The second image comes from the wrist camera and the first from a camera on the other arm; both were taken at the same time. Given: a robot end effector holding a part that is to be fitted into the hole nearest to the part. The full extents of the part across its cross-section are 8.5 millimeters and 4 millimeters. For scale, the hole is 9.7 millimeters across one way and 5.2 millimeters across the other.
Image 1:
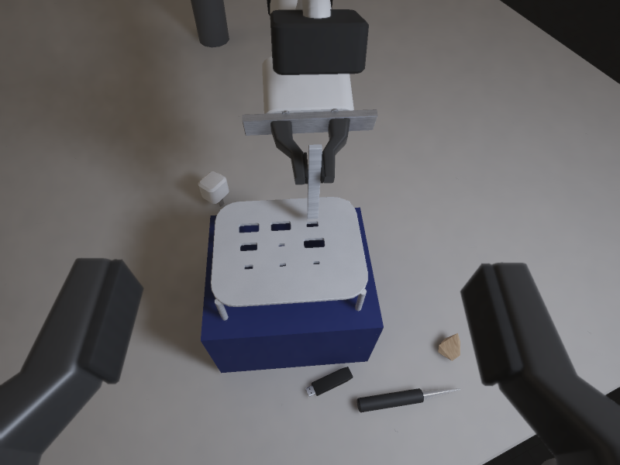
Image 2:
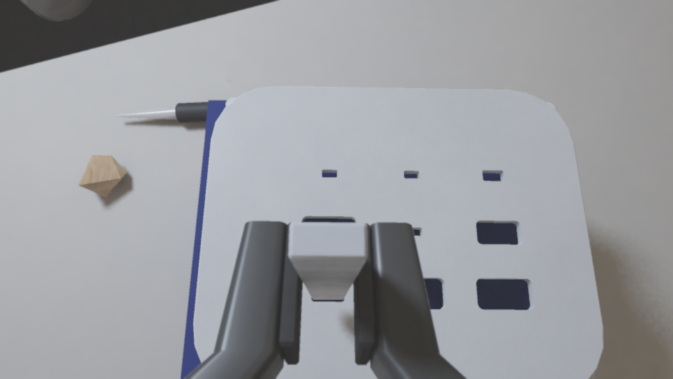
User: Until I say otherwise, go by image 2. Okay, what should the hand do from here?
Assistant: It's lined up and straight, so push it straight in.
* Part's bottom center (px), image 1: (312, 217)
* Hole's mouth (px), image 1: (312, 224)
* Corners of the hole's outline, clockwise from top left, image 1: (306, 222), (317, 221), (318, 226), (306, 227)
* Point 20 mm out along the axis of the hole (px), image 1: (312, 209)
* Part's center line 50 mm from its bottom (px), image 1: (314, 173)
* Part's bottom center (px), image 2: (328, 291)
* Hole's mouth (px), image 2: (328, 292)
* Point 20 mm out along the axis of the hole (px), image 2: (328, 286)
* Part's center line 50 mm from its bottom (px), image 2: (328, 268)
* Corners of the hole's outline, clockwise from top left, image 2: (311, 283), (344, 283), (344, 302), (310, 301)
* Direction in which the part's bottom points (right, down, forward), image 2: [-0.02, 0.29, 0.96]
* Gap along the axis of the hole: 9 mm
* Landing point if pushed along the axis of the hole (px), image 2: (328, 294)
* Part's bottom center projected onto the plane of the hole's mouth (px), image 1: (312, 223)
